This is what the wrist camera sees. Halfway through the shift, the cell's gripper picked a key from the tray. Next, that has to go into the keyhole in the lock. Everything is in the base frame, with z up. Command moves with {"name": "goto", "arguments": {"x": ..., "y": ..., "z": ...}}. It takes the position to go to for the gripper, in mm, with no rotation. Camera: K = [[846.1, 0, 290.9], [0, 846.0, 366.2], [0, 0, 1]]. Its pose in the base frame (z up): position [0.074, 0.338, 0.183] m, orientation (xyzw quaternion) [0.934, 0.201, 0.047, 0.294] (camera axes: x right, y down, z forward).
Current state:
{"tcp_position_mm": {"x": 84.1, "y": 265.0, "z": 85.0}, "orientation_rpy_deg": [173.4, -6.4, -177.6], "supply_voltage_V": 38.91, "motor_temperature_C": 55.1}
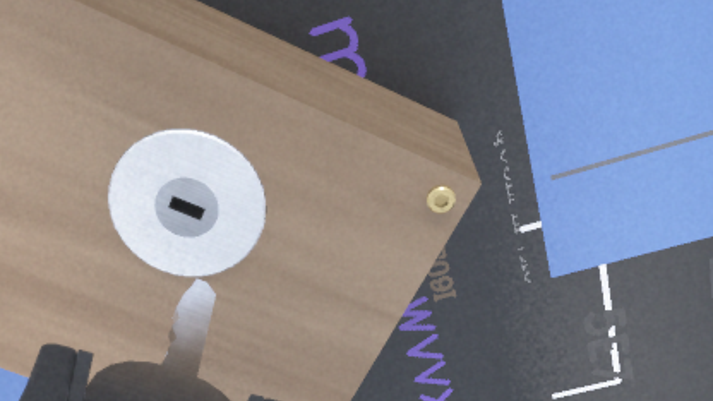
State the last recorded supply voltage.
38.91 V
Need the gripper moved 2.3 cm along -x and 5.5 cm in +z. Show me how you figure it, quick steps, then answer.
Now at {"x": 84.1, "y": 265.0, "z": 85.0}
Move by {"x": -23.0, "y": 0.0, "z": 55.0}
x: 84.1 - 23.0 = 61.1
y: 265.0 + 0.0 = 265.0
z: 85.0 + 55.0 = 140.0
Answer: {"name": "goto", "arguments": {"x": 61.1, "y": 265.0, "z": 140.0}}
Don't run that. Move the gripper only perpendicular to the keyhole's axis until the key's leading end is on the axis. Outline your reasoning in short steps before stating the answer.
Now at {"x": 84.1, "y": 265.0, "z": 85.0}
Move by {"x": -6.6, "y": 5.7, "z": 0.0}
x: 84.1 - 6.6 = 77.5
y: 265.0 + 5.7 = 270.7
z: 85.0 + 0.0 = 85.0
Answer: {"name": "goto", "arguments": {"x": 77.5, "y": 270.7, "z": 85.0}}
